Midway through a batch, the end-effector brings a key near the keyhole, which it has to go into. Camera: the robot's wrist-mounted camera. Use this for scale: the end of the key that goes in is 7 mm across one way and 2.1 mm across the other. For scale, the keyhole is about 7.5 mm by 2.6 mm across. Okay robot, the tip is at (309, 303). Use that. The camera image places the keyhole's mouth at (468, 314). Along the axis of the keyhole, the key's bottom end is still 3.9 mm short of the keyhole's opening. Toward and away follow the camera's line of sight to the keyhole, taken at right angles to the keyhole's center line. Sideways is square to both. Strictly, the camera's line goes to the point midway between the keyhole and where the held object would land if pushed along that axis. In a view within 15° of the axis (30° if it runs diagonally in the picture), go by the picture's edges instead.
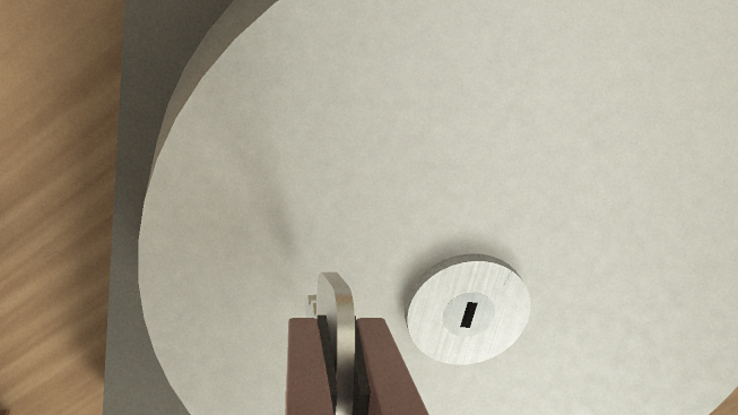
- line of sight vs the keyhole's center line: 36°
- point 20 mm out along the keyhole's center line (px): (491, 362)
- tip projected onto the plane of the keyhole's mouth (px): (308, 294)
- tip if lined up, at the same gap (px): (472, 323)

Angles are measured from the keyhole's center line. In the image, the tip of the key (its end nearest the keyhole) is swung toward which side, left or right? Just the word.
left

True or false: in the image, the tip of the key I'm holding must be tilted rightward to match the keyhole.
True

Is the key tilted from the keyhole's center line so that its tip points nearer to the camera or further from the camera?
further

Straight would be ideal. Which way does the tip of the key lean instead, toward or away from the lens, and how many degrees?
Away from the lens, 16°

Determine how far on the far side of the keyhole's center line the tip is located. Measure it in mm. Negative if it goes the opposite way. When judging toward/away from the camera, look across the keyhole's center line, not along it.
-19.4

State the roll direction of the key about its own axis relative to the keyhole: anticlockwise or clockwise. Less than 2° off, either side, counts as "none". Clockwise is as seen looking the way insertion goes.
anticlockwise

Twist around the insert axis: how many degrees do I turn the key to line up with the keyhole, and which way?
7°, clockwise
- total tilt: 18°
